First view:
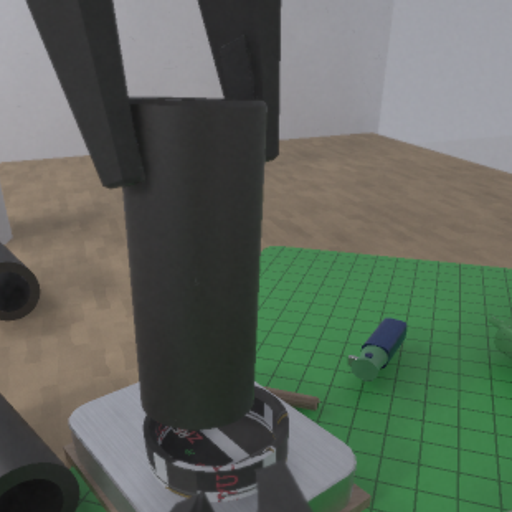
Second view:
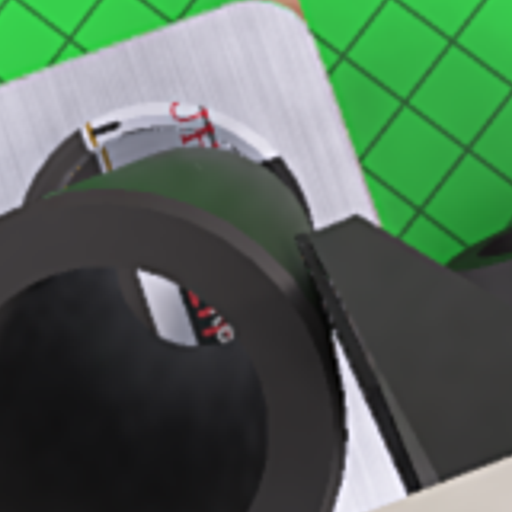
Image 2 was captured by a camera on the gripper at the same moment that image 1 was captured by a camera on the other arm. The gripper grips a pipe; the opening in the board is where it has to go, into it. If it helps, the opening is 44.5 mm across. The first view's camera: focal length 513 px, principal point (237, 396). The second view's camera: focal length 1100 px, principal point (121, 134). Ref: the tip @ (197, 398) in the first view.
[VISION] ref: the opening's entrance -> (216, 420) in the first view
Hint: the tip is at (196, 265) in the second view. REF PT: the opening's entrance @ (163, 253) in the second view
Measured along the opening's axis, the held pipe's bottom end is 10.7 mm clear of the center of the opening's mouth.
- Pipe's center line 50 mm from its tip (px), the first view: (194, 254)
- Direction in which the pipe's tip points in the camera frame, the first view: [-0.02, 0.86, 0.51]
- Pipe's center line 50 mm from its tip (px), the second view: (162, 327)
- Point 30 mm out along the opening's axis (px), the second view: (154, 269)
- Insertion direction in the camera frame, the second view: [0.08, 0.03, 1.00]
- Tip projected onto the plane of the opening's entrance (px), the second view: (197, 260)
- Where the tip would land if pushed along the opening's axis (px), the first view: (199, 422)

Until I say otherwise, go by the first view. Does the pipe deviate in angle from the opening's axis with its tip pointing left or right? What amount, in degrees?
Left, 3.0 deg

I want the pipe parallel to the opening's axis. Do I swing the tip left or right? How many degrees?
Right, 3.0 deg

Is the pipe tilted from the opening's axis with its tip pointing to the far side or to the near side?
Near side

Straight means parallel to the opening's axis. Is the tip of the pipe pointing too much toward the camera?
Yes

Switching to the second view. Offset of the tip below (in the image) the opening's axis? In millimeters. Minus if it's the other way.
1
